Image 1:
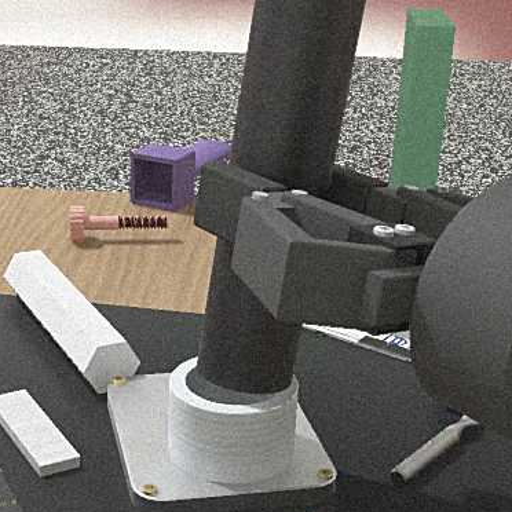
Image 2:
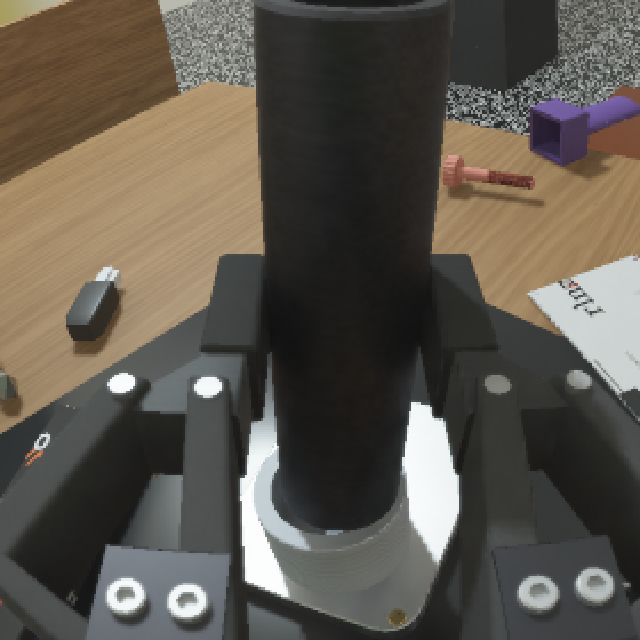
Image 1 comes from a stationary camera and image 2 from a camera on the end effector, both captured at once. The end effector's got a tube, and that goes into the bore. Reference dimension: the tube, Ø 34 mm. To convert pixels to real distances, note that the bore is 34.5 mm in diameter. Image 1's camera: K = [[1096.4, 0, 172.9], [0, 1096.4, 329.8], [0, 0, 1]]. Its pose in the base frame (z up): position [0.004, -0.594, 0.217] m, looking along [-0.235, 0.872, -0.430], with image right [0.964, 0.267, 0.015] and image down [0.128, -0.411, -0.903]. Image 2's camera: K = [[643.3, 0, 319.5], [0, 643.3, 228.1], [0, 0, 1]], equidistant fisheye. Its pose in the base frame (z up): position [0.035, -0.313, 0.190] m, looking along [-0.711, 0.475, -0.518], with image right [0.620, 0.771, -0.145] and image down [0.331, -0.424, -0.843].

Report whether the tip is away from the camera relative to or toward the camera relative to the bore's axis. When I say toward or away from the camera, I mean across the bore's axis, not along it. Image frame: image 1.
Away
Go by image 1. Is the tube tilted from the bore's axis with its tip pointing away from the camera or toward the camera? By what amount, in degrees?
4.9° toward
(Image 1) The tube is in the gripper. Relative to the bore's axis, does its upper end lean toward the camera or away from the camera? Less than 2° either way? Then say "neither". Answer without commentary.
Away
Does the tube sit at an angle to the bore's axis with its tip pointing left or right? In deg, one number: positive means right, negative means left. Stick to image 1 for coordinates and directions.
-6.8
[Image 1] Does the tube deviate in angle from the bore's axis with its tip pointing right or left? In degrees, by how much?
6.8° left
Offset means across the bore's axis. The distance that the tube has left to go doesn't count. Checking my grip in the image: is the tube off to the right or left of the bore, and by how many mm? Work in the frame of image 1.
Right, 3 mm
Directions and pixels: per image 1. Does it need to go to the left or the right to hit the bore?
left
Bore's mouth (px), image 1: [233, 381]
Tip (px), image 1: [243, 373]
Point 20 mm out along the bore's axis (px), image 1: [236, 329]
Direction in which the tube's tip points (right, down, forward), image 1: [-0.14, 0.92, 0.36]
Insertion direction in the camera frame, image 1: [-0.02, 0.90, 0.43]
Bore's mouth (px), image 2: [328, 484]
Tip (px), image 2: [339, 481]
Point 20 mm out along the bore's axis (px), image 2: [318, 442]
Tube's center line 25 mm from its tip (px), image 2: [341, 426]
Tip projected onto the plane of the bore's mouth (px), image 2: [340, 486]
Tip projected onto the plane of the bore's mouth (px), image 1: [243, 379]
